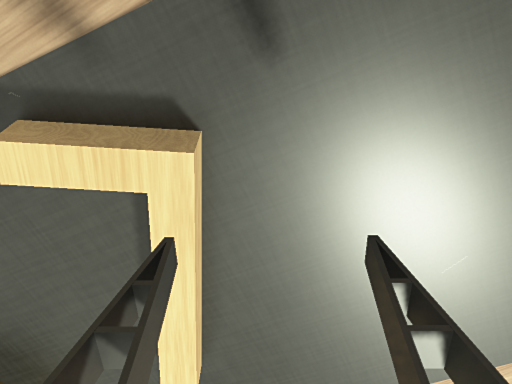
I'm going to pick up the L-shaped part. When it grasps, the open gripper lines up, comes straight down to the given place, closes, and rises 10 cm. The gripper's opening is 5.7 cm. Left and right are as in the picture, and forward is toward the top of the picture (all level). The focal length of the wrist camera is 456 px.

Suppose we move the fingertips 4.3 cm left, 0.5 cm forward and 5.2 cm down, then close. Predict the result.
A finger hits the L-shaped part on the way in.
